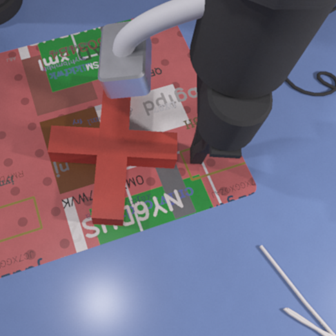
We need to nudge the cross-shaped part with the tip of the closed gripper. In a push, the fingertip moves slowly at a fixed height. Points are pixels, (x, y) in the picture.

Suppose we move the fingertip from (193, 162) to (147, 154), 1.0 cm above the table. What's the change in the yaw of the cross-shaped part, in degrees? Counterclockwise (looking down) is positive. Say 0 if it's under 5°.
0
